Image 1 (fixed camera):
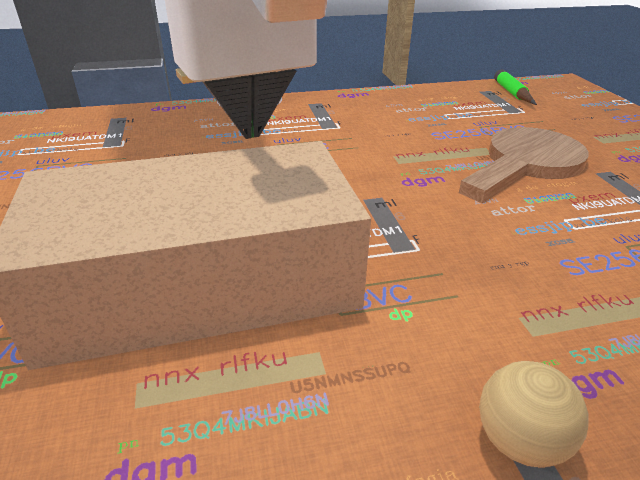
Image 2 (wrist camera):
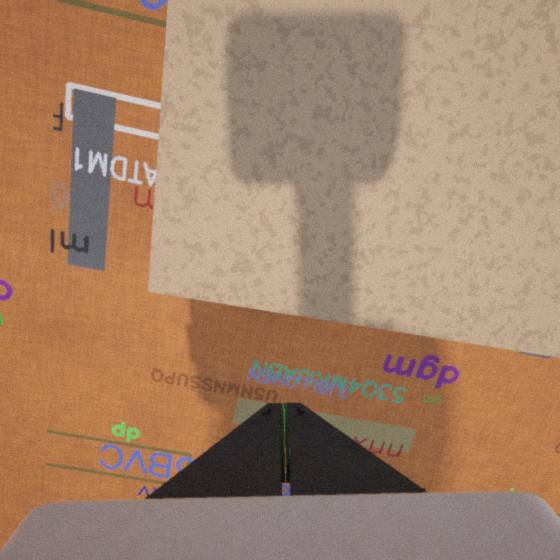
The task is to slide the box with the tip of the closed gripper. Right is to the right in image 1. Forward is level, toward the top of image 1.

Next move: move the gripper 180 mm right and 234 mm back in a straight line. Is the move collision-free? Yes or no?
No
